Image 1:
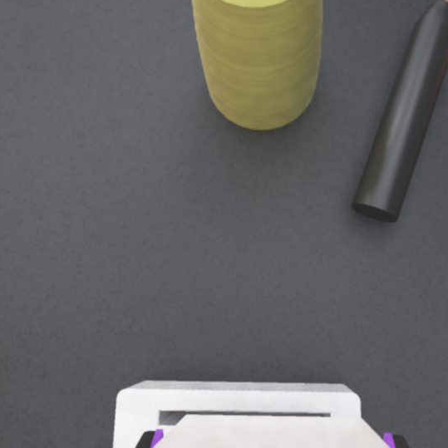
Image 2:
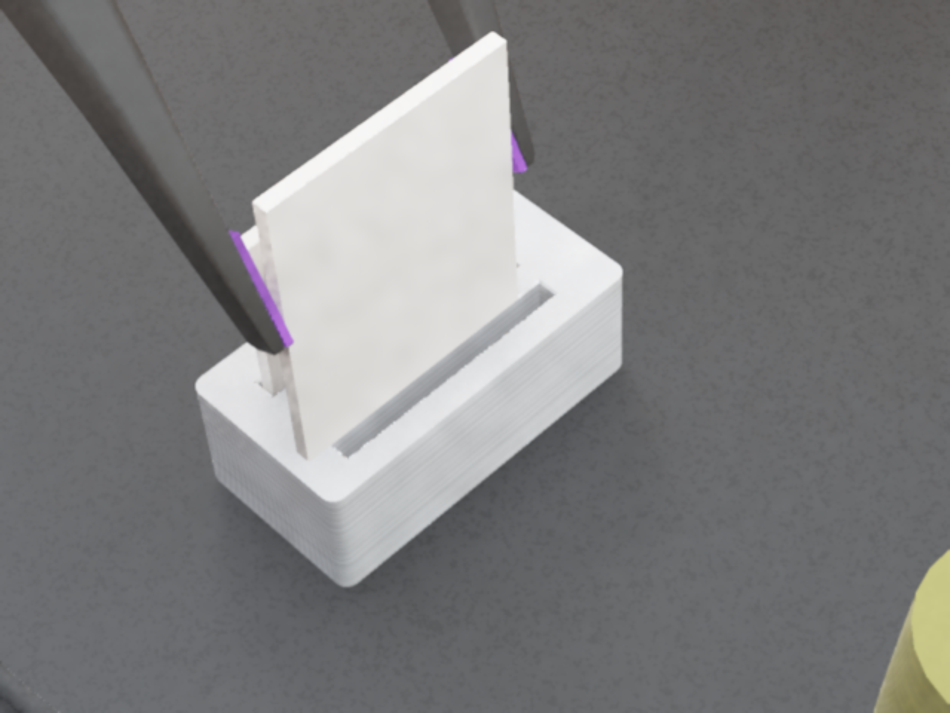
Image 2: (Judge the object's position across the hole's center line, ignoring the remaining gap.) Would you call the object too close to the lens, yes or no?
Yes

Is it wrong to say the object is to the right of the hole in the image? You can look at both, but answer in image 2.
Yes

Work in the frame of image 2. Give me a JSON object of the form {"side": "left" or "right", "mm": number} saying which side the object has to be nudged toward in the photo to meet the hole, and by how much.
{"side": "right", "mm": 7.6}

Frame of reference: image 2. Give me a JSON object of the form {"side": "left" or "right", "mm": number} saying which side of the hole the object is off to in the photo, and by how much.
{"side": "left", "mm": 7.6}
